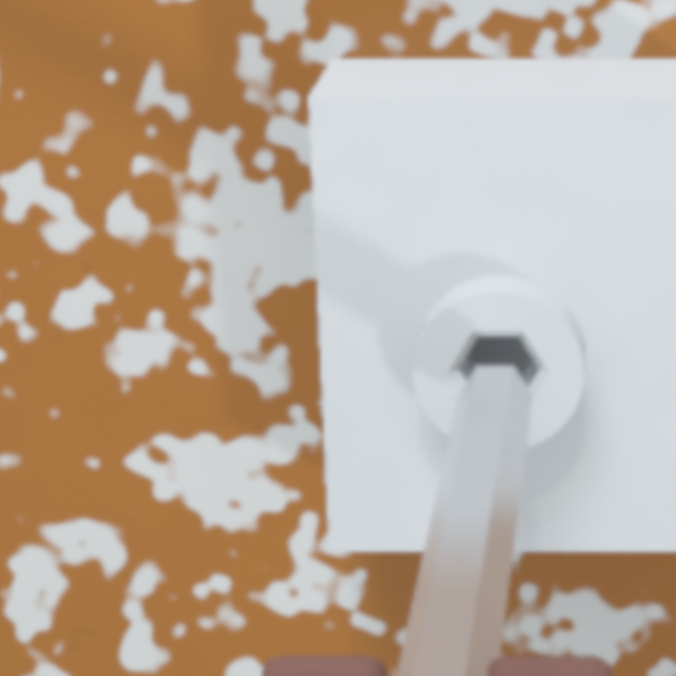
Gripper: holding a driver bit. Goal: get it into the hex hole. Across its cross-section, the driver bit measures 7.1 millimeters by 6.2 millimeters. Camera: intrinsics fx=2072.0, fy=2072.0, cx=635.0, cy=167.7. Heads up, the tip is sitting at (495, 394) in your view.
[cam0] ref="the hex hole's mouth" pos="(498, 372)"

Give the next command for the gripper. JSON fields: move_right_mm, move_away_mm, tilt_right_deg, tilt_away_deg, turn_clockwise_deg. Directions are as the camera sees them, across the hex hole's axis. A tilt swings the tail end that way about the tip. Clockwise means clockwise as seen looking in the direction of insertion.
{"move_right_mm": -0.1, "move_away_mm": -0.3, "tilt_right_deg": 0, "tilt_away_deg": 0, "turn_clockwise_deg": 0}
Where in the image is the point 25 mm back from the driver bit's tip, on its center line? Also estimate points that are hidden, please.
(475, 509)
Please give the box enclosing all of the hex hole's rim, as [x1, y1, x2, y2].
[460, 339, 536, 405]
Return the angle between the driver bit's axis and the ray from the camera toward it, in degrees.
22.8
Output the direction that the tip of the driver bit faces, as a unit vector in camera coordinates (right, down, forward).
[0.00, -0.28, 0.96]
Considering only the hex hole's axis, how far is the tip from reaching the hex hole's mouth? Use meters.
0.0046 m
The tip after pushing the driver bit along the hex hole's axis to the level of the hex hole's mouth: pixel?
(498, 376)
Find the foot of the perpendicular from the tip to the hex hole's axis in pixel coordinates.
(495, 390)
